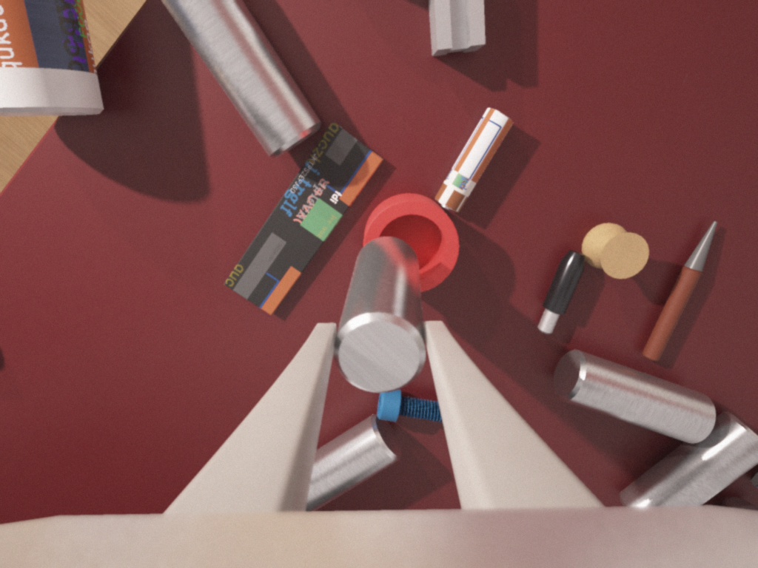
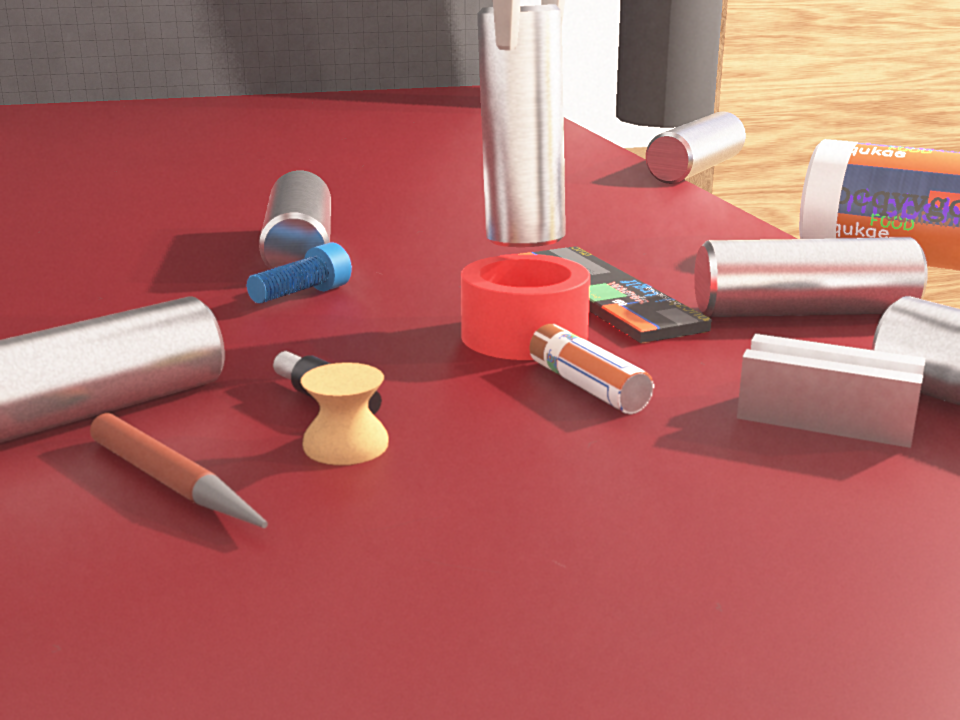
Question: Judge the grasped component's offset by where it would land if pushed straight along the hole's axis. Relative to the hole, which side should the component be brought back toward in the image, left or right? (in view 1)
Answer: Right

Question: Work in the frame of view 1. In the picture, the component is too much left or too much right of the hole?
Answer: Too much left

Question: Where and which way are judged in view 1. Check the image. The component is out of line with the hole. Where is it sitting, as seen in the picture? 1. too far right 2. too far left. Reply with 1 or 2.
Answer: 2

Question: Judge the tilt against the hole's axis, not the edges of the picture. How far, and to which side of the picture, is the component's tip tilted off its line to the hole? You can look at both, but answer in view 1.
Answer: 4° to the right

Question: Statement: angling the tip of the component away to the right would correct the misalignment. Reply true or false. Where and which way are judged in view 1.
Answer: false

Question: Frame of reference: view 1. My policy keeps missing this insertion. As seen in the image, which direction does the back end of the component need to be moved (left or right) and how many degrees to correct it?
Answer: Right, 4 degrees

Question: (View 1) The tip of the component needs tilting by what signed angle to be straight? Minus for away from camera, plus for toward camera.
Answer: -4°

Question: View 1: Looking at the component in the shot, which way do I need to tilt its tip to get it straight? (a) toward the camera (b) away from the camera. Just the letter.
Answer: b

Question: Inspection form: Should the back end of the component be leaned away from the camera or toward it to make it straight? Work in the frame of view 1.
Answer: The back end should be leaned 4° toward the camera.

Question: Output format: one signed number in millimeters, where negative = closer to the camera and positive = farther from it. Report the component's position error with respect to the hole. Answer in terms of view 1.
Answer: 3.7

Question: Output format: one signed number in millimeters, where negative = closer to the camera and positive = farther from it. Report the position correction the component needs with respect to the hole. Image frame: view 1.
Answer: -3.7
